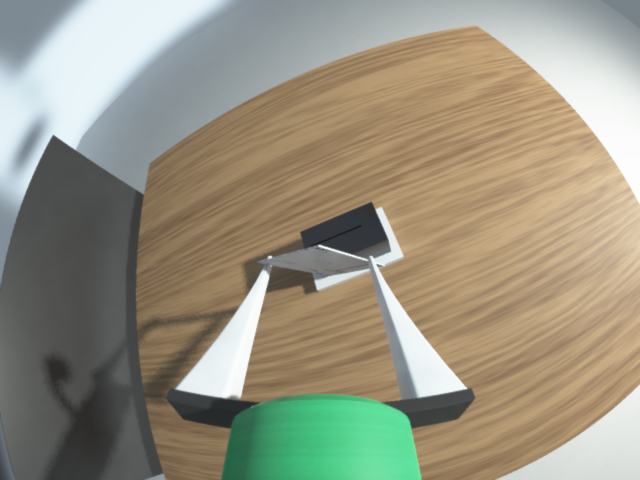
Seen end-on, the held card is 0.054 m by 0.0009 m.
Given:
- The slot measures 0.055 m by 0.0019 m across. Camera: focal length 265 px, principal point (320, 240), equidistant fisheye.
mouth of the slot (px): (335, 236)
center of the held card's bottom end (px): (356, 270)
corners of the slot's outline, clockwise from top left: (310, 245), (360, 224), (360, 226), (310, 247)
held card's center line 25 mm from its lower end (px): (340, 267)
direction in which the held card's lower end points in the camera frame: [0.62, 0.20, 0.76]
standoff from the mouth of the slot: 14.4 mm
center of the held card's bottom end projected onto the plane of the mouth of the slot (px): (359, 274)
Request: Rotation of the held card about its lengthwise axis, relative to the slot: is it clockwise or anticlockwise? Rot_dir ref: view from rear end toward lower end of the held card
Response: clockwise
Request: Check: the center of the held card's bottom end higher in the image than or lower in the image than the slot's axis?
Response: lower
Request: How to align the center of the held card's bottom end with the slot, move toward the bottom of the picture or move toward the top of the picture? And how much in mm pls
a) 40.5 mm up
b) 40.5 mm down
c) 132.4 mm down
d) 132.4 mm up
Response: a
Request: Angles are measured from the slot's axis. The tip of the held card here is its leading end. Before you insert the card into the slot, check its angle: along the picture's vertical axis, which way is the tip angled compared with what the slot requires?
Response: Up
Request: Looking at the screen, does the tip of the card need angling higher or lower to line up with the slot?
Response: Lower
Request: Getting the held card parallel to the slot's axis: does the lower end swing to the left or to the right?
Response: left
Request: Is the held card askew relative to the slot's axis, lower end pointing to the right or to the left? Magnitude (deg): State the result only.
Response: right, 20°
